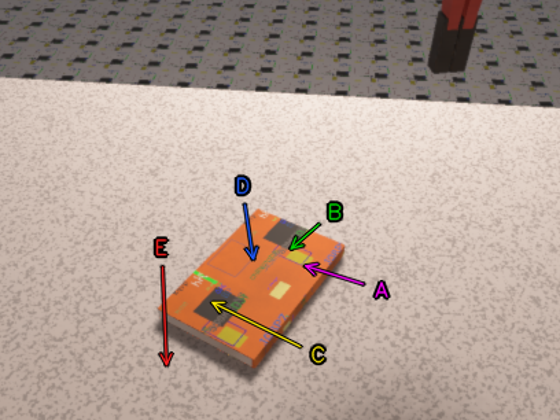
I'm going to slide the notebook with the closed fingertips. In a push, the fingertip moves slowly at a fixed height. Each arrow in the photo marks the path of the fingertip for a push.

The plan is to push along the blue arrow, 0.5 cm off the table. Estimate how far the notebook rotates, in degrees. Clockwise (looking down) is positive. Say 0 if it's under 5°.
20
